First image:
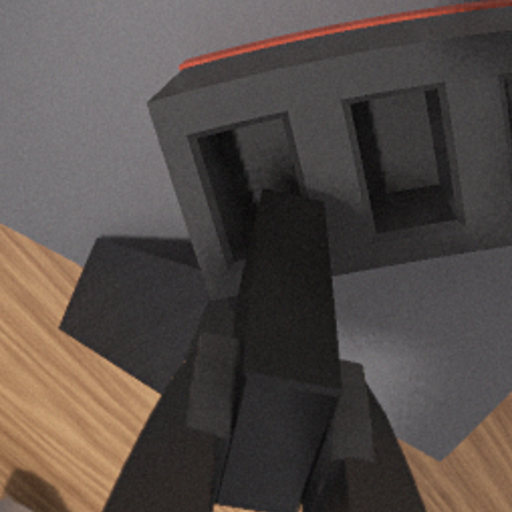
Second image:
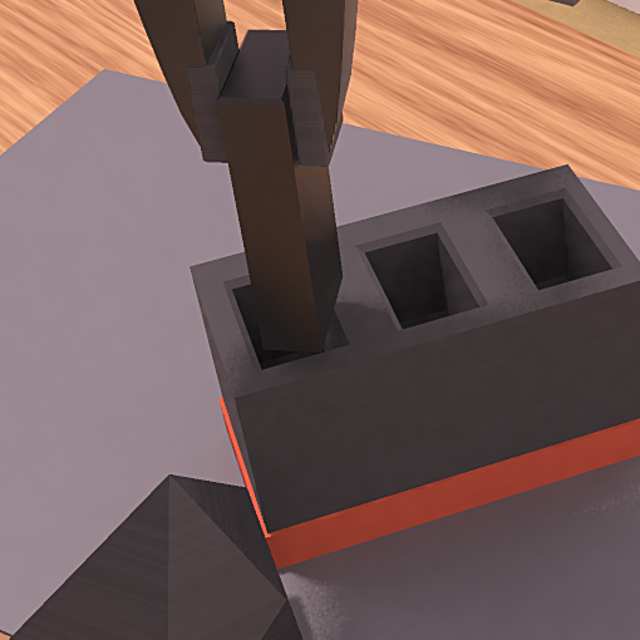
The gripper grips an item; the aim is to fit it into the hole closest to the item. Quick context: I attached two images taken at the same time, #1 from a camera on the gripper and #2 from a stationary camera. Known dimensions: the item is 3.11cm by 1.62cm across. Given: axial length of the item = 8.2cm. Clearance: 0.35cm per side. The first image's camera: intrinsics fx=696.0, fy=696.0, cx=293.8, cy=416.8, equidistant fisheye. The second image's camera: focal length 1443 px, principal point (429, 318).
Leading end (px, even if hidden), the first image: (280, 245)
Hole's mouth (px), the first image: (256, 195)
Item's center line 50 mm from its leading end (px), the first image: (275, 350)
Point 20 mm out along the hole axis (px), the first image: (250, 222)
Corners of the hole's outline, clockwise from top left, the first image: (195, 140), (281, 119), (313, 248), (233, 264)
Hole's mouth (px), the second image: (284, 312)
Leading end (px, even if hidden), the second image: (304, 314)
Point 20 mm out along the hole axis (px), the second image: (273, 258)
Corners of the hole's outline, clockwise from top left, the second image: (230, 284), (306, 263), (341, 342), (260, 365)
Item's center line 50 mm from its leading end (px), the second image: (281, 169)
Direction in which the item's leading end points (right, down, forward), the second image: [0.06, 0.73, 0.68]
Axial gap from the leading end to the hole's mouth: 8.2 mm
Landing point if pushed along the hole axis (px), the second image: (308, 336)
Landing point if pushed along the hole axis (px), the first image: (281, 234)

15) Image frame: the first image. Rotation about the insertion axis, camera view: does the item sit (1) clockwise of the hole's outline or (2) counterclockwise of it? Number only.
1

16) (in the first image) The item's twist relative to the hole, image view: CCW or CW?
CW

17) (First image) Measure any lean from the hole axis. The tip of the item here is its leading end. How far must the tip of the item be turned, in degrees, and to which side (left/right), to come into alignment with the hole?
2 degrees, right

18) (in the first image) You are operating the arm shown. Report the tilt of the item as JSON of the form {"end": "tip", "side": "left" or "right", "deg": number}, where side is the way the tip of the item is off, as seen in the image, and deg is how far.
{"end": "tip", "side": "left", "deg": 2}

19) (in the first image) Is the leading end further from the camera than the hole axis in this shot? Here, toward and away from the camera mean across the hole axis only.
Yes

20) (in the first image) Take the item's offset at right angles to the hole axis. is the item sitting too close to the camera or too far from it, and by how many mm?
too far from the camera, 10.4 mm

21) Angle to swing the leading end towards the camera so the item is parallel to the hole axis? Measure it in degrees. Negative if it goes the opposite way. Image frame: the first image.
-1

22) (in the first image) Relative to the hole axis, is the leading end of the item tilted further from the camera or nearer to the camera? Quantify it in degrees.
Nearer, 1°
